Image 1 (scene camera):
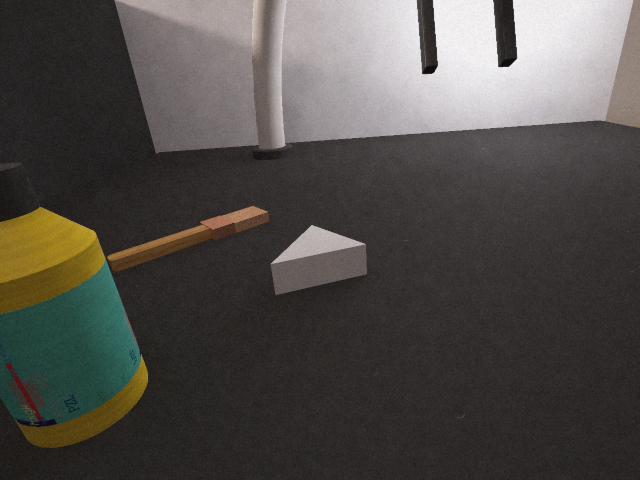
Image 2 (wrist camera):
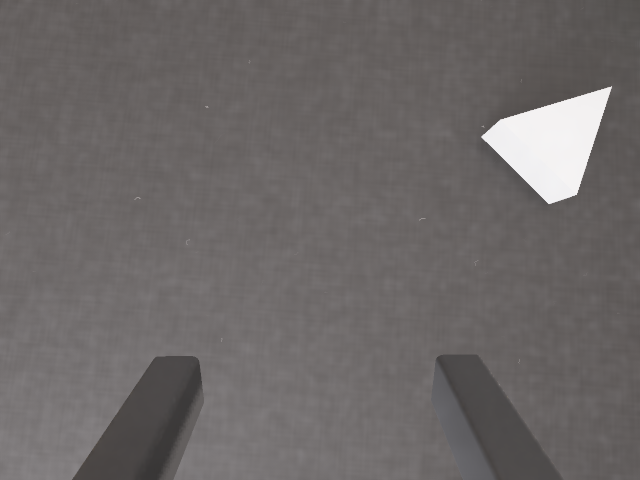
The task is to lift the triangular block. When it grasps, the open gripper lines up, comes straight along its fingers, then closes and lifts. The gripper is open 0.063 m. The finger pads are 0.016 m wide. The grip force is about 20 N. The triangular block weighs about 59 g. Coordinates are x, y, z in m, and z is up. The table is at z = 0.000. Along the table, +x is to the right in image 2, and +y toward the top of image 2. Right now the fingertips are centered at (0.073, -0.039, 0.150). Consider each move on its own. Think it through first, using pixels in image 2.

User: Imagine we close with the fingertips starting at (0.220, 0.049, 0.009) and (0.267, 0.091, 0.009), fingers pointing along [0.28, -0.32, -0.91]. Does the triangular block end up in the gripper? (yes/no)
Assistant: Open fingertips: (532, 191) and (595, 133)
Their height above the table: 0.009 m
Way in: a finger hits the triangular block at (601, 101).
Answer: no

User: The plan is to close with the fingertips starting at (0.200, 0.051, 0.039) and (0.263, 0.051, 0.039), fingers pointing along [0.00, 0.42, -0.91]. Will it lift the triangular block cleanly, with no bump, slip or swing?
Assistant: Open fingertips: (527, 176) and (631, 176)
Their height above the table: 0.039 m
Way in: clear.
Between the pads: nothing. They close 0.009 m short of it.
Answer: No.
